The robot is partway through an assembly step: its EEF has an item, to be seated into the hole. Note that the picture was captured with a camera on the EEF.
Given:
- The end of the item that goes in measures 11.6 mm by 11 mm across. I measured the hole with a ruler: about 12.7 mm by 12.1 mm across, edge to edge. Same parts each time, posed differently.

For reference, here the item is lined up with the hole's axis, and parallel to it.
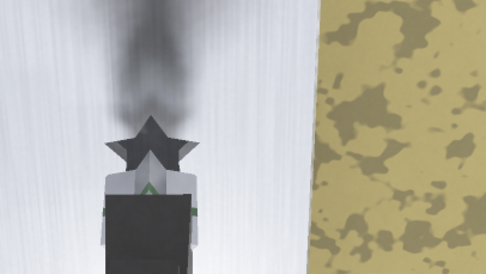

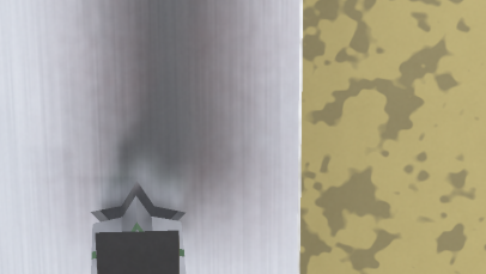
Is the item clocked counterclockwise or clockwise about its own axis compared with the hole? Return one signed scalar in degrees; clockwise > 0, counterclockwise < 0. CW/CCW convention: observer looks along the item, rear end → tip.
0
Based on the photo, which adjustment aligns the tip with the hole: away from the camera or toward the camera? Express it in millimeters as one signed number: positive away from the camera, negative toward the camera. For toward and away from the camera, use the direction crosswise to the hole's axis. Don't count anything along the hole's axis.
0.0
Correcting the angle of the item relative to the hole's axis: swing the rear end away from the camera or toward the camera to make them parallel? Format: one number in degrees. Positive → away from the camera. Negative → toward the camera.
-4
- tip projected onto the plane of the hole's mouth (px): [137, 226]
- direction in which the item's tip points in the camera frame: [0.01, -0.34, 0.94]

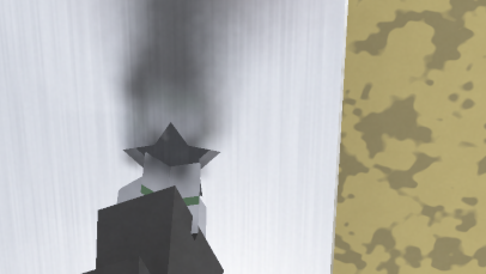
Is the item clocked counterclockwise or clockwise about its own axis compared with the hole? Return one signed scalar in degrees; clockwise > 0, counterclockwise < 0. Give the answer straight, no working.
-24
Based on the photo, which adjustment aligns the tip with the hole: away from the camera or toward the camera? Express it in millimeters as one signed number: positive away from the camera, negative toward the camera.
-1.6
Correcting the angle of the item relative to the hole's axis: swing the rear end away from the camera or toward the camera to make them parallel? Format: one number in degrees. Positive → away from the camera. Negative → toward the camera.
0
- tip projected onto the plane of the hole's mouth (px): [166, 172]
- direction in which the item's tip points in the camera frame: [0.10, -0.48, 0.87]

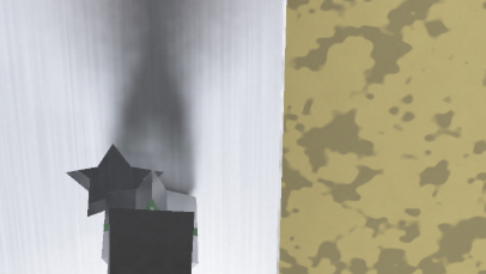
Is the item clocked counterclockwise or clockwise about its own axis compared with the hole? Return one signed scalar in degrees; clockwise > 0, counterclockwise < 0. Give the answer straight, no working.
4
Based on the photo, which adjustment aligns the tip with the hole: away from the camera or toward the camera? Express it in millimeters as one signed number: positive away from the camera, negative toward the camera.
-2.7
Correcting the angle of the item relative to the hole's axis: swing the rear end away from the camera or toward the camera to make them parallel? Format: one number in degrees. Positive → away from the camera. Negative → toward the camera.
3
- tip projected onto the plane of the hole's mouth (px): [150, 202]
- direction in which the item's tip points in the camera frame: [0.05, -0.42, 0.90]

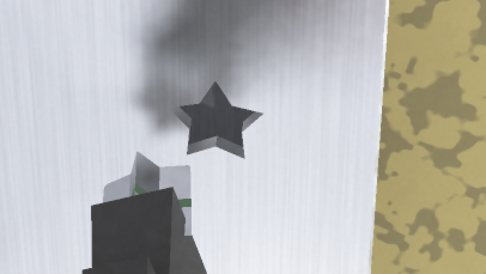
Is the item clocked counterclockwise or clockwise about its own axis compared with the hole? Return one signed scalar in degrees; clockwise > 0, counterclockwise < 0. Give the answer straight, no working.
-16
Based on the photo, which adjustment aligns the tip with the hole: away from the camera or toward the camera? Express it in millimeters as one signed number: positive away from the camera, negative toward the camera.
-5.1
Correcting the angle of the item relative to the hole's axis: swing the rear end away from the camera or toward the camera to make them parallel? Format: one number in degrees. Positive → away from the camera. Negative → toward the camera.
-2
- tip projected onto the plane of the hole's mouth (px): [160, 144]
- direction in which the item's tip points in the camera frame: [0.06, -0.47, 0.88]

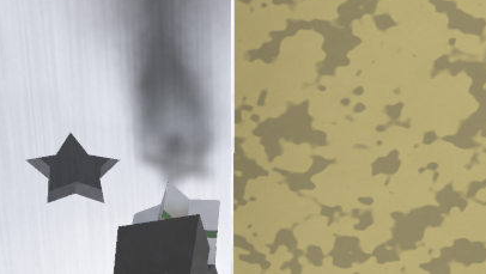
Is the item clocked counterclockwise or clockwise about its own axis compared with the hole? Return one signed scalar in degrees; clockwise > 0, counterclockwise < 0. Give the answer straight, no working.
-14
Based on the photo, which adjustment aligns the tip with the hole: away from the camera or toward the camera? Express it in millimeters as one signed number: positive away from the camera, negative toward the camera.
-1.6
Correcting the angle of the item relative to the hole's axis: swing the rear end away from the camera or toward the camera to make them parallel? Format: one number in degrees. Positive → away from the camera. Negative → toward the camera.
5
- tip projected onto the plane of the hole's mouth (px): [180, 189]
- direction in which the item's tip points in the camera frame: [0.15, -0.39, 0.91]

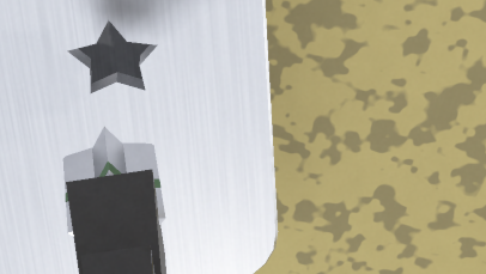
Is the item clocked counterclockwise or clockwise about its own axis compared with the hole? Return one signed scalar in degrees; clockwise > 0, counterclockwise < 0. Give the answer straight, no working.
-1
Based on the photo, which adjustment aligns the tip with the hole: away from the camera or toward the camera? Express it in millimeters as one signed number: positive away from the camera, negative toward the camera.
-2.7
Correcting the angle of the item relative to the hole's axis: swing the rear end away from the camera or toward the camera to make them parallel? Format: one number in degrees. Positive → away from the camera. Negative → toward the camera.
-4
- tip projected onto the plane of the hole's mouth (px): [116, 76]
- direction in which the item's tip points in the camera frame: [-0.07, -0.54, 0.84]

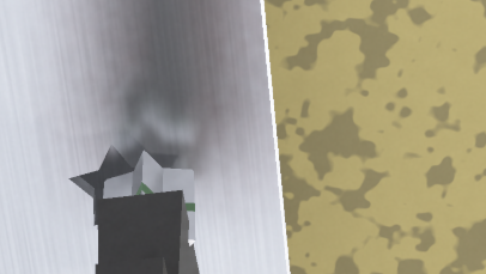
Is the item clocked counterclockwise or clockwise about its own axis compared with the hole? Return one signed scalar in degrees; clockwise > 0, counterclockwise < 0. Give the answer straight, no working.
-3
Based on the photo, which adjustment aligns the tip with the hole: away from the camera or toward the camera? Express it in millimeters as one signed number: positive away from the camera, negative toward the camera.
2.8
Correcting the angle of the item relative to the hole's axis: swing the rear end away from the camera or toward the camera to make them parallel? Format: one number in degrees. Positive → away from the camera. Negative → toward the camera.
-9
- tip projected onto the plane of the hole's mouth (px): [152, 173]
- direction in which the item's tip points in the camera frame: [0.06, -0.47, 0.88]
